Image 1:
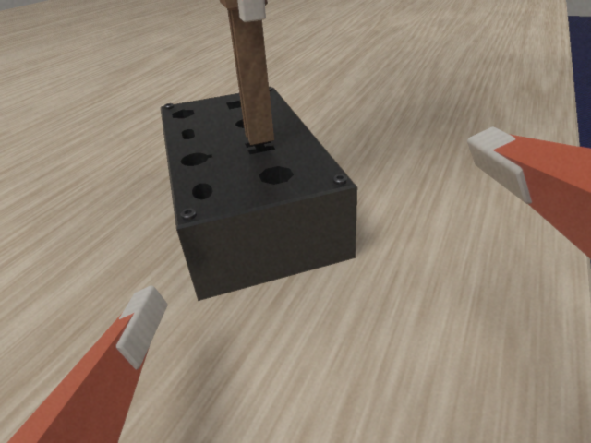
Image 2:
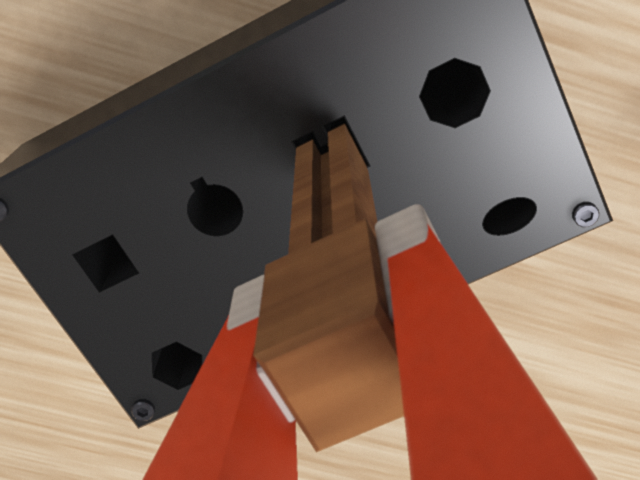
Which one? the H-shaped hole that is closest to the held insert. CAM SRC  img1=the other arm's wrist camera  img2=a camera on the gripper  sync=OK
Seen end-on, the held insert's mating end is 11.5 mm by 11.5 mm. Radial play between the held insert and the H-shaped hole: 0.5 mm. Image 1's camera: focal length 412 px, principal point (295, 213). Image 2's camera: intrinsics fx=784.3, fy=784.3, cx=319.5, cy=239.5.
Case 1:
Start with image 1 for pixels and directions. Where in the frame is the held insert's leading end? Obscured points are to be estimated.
(259, 138)
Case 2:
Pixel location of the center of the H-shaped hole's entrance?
(260, 146)
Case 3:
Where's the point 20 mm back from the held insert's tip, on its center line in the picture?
(254, 98)
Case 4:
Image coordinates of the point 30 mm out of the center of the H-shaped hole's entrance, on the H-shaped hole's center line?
(252, 85)
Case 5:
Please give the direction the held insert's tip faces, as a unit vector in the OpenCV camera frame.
[0.06, 0.80, 0.59]
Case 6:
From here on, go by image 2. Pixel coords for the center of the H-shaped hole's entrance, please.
(331, 154)
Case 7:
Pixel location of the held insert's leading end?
(332, 158)
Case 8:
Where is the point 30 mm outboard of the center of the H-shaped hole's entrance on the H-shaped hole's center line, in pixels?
(334, 205)
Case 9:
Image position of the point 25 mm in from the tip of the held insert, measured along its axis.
(334, 200)
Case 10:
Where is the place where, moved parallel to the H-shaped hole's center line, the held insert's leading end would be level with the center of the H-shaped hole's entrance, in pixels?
(332, 152)
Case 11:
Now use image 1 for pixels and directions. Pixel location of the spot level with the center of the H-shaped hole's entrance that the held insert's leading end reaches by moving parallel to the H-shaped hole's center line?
(260, 146)
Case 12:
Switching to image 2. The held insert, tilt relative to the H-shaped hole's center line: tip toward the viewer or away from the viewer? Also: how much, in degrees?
0°
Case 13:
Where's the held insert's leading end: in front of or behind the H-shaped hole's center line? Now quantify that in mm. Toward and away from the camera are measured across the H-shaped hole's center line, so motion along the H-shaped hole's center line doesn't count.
0 mm
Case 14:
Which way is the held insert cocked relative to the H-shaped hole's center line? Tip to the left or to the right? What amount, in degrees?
0°
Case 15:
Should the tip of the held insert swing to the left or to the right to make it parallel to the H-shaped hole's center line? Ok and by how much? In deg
0°
